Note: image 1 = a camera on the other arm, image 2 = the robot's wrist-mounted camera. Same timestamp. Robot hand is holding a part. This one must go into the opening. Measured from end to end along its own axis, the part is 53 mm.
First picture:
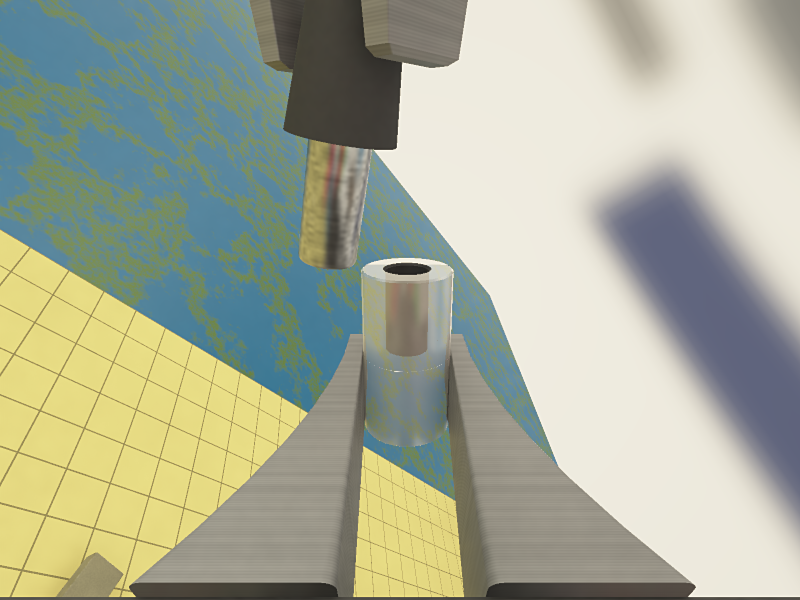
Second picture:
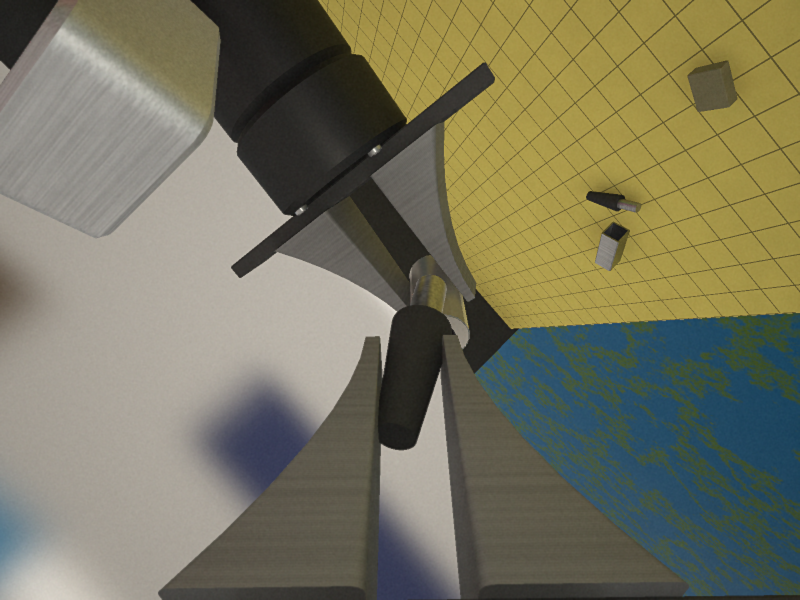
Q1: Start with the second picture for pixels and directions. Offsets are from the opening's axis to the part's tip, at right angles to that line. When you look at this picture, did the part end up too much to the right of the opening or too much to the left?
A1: left
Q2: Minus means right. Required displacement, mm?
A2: -1 mm
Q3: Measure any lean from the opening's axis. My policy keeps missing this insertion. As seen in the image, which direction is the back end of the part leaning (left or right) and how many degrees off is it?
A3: Left, 12 degrees
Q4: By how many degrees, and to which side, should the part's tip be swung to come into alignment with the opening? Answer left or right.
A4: 12 degrees, left
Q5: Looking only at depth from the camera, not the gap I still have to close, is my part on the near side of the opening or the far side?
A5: It's on the near side.
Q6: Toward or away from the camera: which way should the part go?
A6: Away from the camera
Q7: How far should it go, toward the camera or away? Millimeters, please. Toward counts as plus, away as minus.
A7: -28 mm
